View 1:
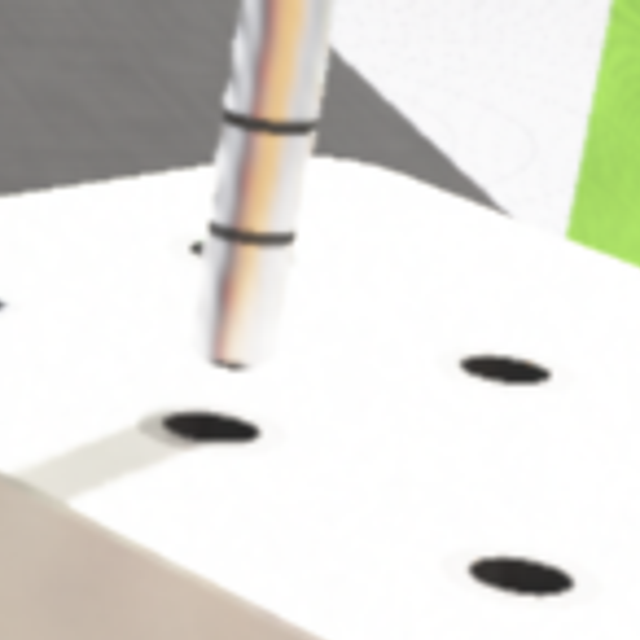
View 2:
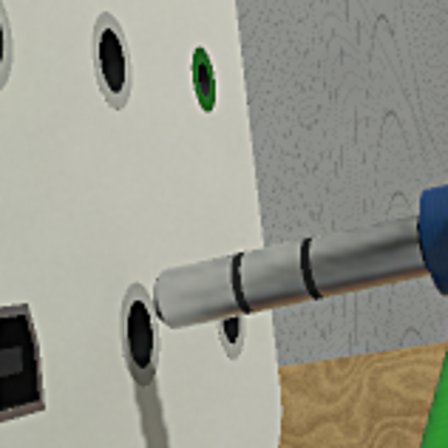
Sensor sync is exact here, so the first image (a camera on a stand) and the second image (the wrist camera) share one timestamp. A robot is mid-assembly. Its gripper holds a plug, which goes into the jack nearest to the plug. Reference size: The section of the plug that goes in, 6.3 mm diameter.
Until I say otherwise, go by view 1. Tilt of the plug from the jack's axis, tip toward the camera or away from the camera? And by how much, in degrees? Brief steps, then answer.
Tip at (230, 363)
20 mm back along its center line: (277, 72)
If it were straight, that would be at (273, 76)
The difference has a component of 5.0 px away from the camera
At about 3.77 px/mm, that's 5.0 / 3.77 = 1.3 mm
Its back end leans asin(1.3 / 20) = 4° that way, so its tip points toward the camera
Answer: 4° toward
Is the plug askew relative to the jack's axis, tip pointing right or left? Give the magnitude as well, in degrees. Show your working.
Tip at (230, 363)
20 mm back along its center line: (277, 72)
If it were straight, that would be at (273, 76)
The difference has a component of 3.1 px right
At about 14.8 px/mm, that's 3.1 / 14.8 = 0.2 mm
Its back end leans asin(0.2 / 20) = 1° that way, so its tip points left
Answer: 1° left
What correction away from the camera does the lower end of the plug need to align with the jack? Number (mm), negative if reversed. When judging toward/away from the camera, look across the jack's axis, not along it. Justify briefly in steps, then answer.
View 1: tip at (230, 363), jack at (211, 428)
View 2: tip at (161, 301), jack at (140, 334)
Let g be the gap along the axis, d the offset away from view 1's camera, and s the offset to the right in view 1
s ≈ 0.6 mm
In view 1 it looks 4.6 mm out along the axis: 0.95 g + 0.33 d = 4.6
In view 2 it looks -3.0 mm across the axis (down is positive): -0.69 d - 0.72 s = -3.0
Solving: g = 3.5 mm, d = 3.7 mm
Answer: -3.7
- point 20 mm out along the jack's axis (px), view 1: (254, 143)
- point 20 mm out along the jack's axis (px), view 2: (323, 306)
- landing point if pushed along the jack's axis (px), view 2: (129, 306)
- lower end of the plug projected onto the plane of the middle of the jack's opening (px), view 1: (222, 412)
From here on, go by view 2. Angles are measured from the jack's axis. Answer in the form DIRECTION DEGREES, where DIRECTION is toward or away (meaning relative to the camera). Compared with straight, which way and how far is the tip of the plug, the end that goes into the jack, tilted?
away 2
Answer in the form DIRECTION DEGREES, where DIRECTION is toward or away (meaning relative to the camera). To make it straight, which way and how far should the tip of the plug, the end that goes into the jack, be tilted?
toward 2
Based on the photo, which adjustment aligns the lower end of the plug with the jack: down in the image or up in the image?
down
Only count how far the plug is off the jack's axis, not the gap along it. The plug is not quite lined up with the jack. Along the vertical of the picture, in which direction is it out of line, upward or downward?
Upward
